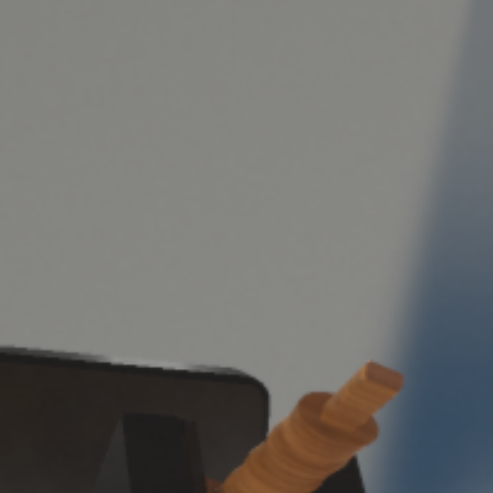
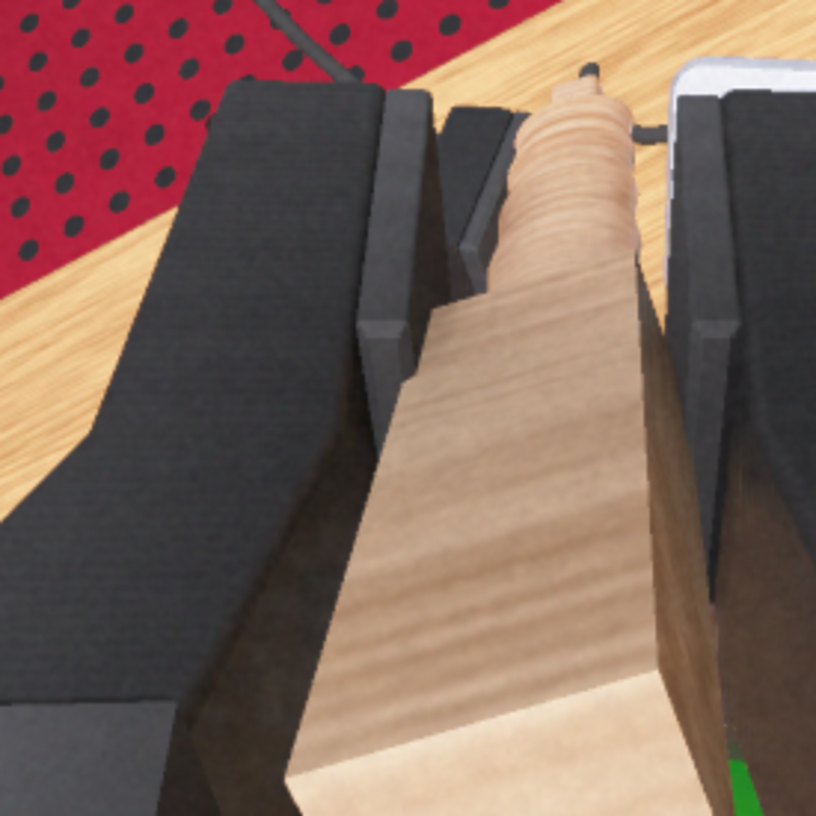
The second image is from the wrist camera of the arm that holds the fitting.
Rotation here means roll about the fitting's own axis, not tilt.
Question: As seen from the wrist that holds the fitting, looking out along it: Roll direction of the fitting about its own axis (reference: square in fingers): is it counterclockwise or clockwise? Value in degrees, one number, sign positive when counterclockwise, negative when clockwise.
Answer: 18
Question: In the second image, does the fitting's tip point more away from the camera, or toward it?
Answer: away
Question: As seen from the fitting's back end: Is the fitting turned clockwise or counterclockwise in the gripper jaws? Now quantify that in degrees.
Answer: counterclockwise, 18°
